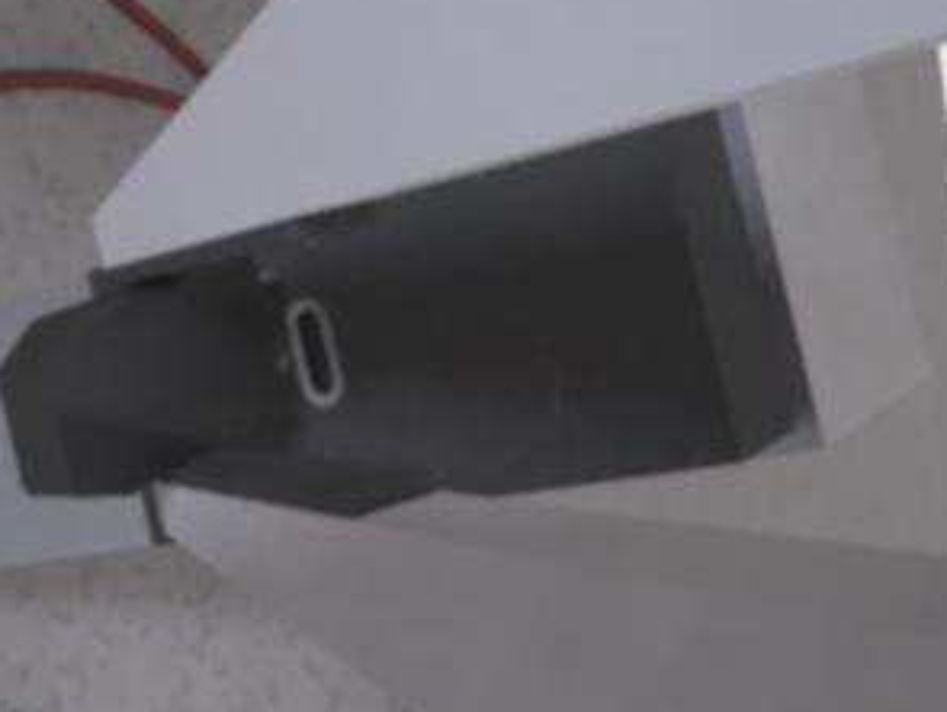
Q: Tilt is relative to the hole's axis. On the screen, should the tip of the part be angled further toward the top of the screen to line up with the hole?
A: No
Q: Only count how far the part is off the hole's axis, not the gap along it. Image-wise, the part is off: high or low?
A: High
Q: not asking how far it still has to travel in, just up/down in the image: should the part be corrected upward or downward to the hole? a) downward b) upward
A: a
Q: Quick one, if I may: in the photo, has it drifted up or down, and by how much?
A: Up, 4 mm
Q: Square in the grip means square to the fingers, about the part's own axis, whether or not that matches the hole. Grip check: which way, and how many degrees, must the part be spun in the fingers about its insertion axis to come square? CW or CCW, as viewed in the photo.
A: CCW 4°
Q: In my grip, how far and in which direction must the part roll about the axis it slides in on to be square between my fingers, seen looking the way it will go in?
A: 4° counterclockwise
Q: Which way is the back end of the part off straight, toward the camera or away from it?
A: Toward the camera, by 5°.
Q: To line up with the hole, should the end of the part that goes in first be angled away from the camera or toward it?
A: toward
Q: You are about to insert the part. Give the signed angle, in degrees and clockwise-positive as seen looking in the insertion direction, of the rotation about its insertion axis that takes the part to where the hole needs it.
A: -8°
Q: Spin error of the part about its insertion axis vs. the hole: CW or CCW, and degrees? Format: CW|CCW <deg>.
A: CW 8
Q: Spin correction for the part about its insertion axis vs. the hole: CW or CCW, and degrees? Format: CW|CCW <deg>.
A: CCW 8
